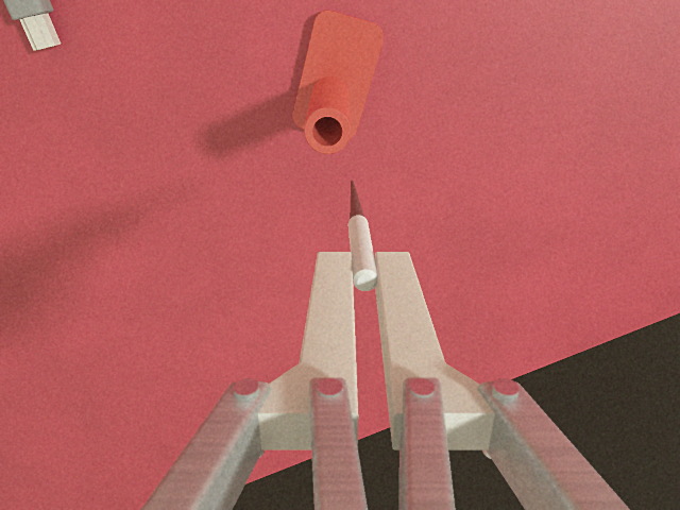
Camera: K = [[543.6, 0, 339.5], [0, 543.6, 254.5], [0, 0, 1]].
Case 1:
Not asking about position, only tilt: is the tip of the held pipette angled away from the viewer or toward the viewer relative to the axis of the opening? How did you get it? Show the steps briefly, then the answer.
If it were straight, the held pipette would be seen about 20° from end-on
It's seen about 18° from end-on
Its rear end leans 20 - 18 = 2° toward the viewer, so its tip points away from the viewer
=> Away
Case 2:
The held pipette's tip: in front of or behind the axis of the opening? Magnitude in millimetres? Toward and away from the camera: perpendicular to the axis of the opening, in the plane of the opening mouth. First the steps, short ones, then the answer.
Tip at x=352, y=181, opening at x=327, y=131
Gap along the axis ≈ 17.9 mm
Pushed straight in, it lands at x=351, y=166
Its miss has a component of 34.8 px away from the viewer
Scale that way ≈ 2.34 px/mm
Offset = 34.8 / 2.34 = 14.9 mm
=> 14.9 mm behind
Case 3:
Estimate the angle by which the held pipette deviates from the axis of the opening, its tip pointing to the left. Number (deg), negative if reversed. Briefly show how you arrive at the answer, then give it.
Tip at x=352, y=181
50 mm back along its center line: x=358, y=230
If it were straight, that would be at x=355, y=237
The difference has a component of 3.5 px to the right
At about 3.21 px/mm, that's 3.5 / 3.21 = 1.1 mm
Its rear end leans asin(1.1 / 50) = 1° that way, so its tip points to the left
=> 1
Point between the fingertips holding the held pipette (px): x=363, y=266
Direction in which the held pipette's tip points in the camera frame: [-0.02, -0.43, 0.90]
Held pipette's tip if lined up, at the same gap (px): x=326, y=144
